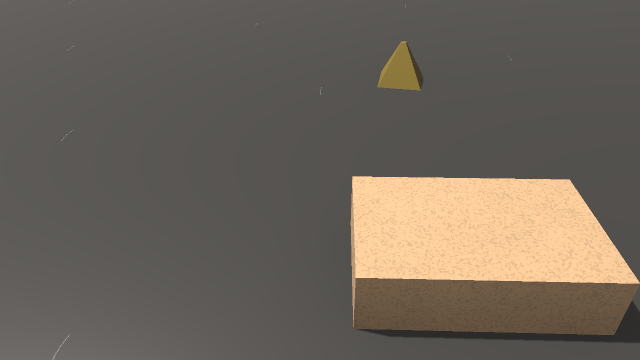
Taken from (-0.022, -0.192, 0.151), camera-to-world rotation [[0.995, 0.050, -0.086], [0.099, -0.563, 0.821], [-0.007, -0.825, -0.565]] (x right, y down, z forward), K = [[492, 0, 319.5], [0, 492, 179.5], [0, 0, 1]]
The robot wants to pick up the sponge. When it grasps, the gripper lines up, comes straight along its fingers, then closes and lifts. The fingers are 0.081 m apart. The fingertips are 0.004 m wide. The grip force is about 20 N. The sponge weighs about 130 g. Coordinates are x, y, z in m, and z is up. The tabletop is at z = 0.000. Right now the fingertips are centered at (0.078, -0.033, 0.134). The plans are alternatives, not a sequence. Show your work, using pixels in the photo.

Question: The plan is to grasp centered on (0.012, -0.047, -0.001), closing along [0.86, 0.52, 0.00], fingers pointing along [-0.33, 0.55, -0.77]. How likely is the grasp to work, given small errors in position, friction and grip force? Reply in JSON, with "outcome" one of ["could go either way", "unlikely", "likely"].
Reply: Open fingertips: (352, 322) and (514, 258)
Their height above the table: -0.001 m
Way in: a finger hits the sponge at (579, 246).
Answer: {"outcome": "unlikely"}

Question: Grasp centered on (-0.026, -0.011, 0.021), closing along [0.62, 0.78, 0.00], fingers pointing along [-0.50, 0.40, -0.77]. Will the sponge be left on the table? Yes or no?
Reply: Open fingertips: (285, 231) and (405, 155)
Their height above the table: 0.021 m
Way in: clear.
The fingers overlap it by 0.009 m from their tips.
They meet a corner or a slope.
That's too steep for friction to hold.
Answer: Yes
